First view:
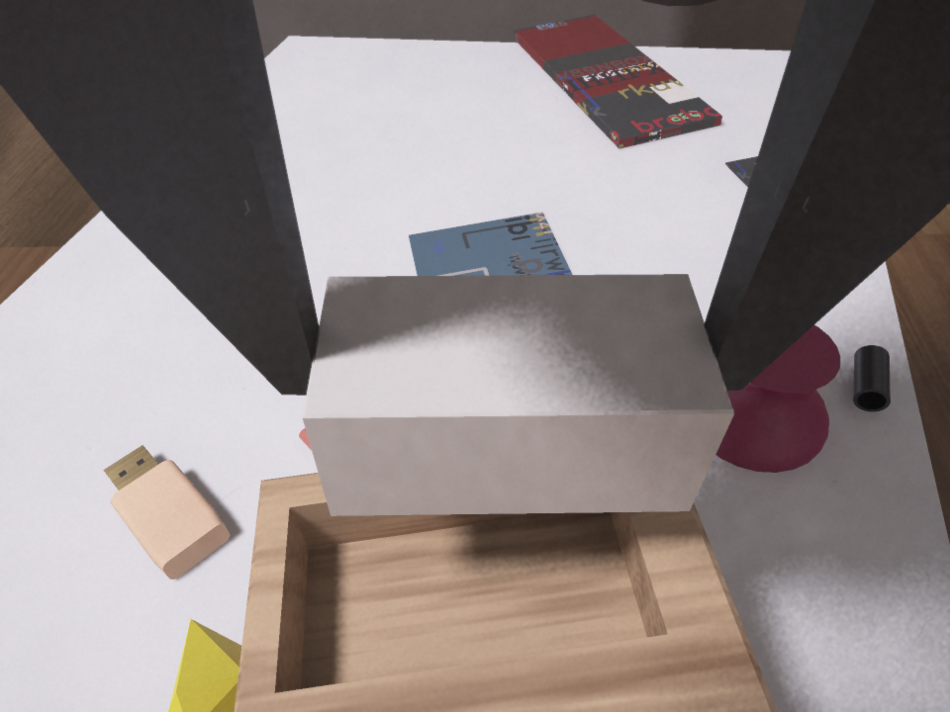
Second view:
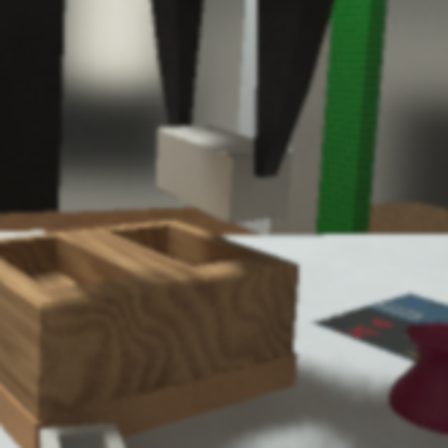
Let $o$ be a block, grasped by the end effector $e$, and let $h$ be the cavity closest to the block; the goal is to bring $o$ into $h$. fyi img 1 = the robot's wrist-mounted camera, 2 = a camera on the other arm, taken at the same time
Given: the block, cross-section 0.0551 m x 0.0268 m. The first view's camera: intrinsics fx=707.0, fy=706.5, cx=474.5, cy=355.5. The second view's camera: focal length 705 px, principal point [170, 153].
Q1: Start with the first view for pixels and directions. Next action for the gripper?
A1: Tilt the block's top 4° left and 3° away from the camera, pivoting on its leading end. Turn it 6° counterclockwise, as seen from its top. Move the block 9.9 mm left and 11.1 mm towards the camera. Then push it straight in.
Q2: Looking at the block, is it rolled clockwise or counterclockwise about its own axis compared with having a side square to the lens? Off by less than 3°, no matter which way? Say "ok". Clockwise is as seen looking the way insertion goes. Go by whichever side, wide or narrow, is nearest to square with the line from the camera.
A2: counterclockwise
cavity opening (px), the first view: [461, 565]
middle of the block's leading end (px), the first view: [506, 442]
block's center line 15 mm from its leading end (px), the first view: [510, 385]
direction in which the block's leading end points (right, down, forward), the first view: [-0.01, 0.67, 0.74]
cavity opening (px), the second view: [178, 243]
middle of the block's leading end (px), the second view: [217, 201]
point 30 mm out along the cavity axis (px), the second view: [182, 170]
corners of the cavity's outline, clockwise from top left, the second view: [104, 230], [168, 224], [261, 256], [191, 267]
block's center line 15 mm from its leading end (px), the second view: [219, 164]
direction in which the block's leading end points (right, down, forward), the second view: [-0.04, 0.98, 0.21]
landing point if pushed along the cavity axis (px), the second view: [215, 246]
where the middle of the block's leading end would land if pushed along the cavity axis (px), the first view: [510, 504]
